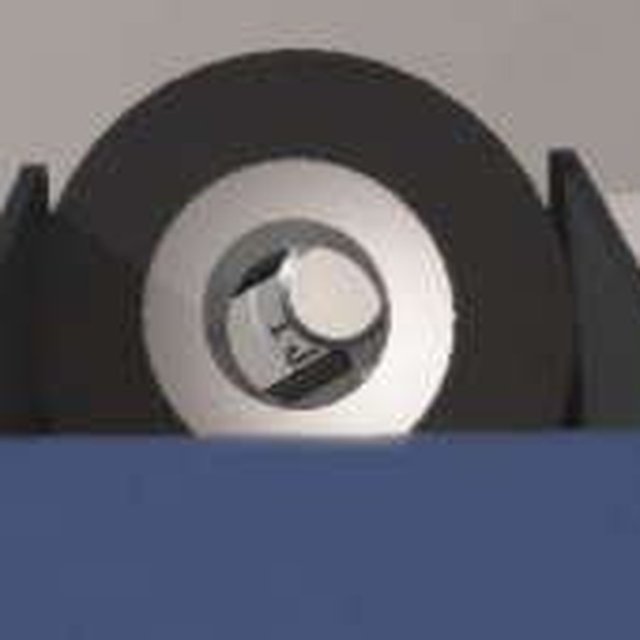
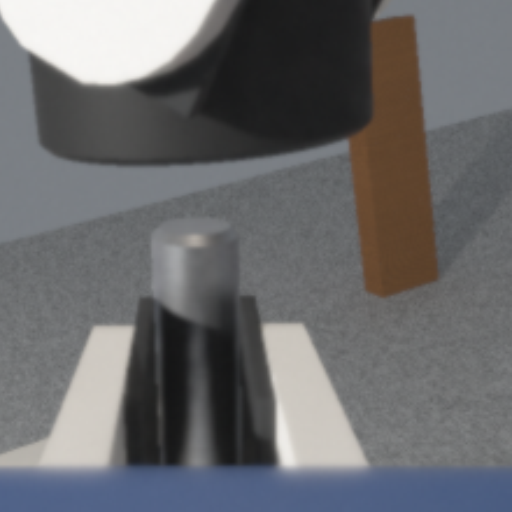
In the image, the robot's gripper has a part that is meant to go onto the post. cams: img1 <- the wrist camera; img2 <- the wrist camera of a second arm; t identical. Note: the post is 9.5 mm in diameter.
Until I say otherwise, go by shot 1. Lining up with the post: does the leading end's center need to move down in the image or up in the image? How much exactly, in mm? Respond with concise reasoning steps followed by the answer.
Leading end at [305, 324], post at [335, 290]
Gap along the axis ≈ 10.6 mm
Pushed straight on, it lands at [305, 324]
Its miss has a component of 34.0 px down in the image
Scale that way ≈ 12.66 px/mm
Offset = 34.0 / 12.66 = 2.7 mm
So: Up, 2.7 mm

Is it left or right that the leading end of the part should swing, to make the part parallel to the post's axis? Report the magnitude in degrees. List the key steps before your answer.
Leading end at [305, 324]
10 mm back along its center line: [301, 319]
If it were straight, that would be at [306, 324]
The difference has a component of 4.8 px left
At about 14.99 px/mm, that's 4.8 / 14.99 = 0.3 mm
Its tail end leans asin(0.3 / 10) = 2° that way, so its leading end points right
So: Left, 2°

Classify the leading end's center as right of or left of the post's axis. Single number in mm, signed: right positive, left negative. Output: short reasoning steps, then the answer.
Leading end at [305, 324], post at [335, 290]
Gap along the axis ≈ 10.6 mm
Pushed straight on, it lands at [305, 324]
Its miss has a component of 31.7 px left
Scale that way ≈ 12.47 px/mm
Offset = 31.7 / 12.47 = 2.5 mm
So: -2.5

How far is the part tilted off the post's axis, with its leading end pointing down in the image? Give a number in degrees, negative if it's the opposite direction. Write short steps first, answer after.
Leading end at [305, 324]
10 mm back along its center line: [301, 319]
If it were straight, that would be at [306, 324]
The difference has a component of 5.3 px up in the image
At about 15.26 px/mm, that's 5.3 / 15.26 = 0.3 mm
Its tail end leans asin(0.3 / 10) = 2° that way, so its leading end points down in the image
So: 2
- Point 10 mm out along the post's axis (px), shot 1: [339, 287]
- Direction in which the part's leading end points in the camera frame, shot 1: [0.13, 0.25, 0.96]
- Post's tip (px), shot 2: [194, 226]
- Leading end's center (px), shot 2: [203, 132]
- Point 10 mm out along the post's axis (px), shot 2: [192, 133]
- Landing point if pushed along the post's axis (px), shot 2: [205, 234]

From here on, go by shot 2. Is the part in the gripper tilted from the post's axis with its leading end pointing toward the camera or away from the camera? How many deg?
Away, 1°
